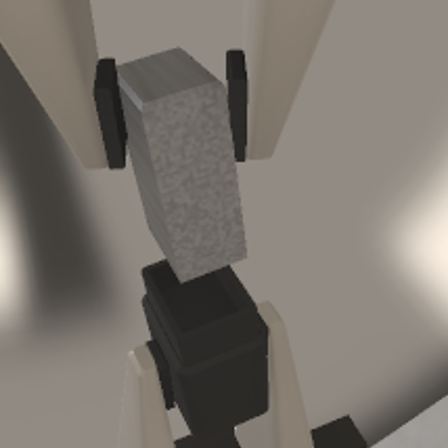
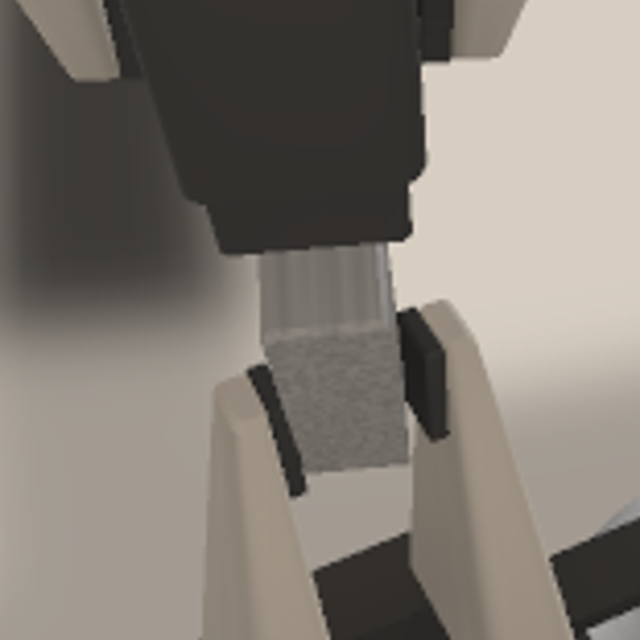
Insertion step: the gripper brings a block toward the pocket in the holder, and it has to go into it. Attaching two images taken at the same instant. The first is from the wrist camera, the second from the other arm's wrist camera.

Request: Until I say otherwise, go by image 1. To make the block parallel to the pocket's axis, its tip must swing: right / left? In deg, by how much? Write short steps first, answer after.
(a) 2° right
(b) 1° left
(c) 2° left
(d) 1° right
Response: Tip at (196, 245)
30 mm back along its center line: (166, 92)
If it were straight, that would be at (172, 96)
The difference has a component of 6.0 px left
At about 7.0 px/mm, that's 6.0 / 7.0 = 0.9 mm
Its back end leans asin(0.9 / 30) = 2° that way, so its tip points right
Answer: c
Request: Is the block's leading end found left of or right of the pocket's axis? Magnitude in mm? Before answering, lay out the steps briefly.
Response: Tip at (196, 245), pocket at (196, 287)
Gap along the axis ≈ 12.5 mm
Pushed straight in, it lands at (204, 293)
Its miss has a component of 6.5 px right
Scale that way ≈ 5.27 px/mm
Offset = 6.5 / 5.27 = 1.2 mm
Answer: 1.2 mm right
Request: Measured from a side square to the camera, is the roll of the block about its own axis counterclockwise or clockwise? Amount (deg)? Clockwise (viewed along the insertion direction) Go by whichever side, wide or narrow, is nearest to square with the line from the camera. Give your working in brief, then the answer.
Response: Across its tip, its midline runs from (168, 255) to (224, 234)
Square to the camera, that would run from (166, 251) to (226, 239)
So it's rolled about 14° counterclockwise
Answer: 14° counterclockwise
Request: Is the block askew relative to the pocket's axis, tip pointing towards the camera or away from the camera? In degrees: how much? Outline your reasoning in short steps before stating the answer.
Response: If it were straight, the block would be seen about 47° from end-on
It's seen about 50° from end-on
Its back end leans 50 - 47 = 3° away from the camera, so its tip points towards the camera
Answer: 3° towards
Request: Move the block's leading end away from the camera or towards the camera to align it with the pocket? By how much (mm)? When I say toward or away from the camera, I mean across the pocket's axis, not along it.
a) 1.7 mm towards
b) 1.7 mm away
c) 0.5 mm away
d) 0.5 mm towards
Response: b
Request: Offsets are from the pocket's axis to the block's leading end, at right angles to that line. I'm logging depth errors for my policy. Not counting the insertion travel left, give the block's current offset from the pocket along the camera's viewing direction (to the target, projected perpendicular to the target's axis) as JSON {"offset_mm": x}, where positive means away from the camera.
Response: {"offset_mm": -1.7}
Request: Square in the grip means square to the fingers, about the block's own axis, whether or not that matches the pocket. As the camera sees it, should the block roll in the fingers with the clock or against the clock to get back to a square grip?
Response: with the clock
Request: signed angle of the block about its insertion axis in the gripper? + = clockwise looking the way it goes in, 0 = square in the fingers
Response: -21°
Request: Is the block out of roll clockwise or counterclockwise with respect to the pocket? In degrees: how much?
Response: 1° clockwise
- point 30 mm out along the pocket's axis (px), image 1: (174, 159)
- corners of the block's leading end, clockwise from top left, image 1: (154, 231), (207, 212), (242, 260), (184, 282)
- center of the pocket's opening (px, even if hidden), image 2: (312, 153)
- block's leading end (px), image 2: (320, 255)
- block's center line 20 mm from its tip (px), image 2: (342, 353)
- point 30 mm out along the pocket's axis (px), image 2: (344, 335)
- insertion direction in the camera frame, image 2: [-0.07, -0.36, -0.93]
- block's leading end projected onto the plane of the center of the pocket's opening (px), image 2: (304, 171)
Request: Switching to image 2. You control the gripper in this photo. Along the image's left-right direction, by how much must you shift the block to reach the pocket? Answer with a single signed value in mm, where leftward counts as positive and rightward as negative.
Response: -0.9 mm
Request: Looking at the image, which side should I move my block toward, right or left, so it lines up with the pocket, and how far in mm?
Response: Right, 0.9 mm
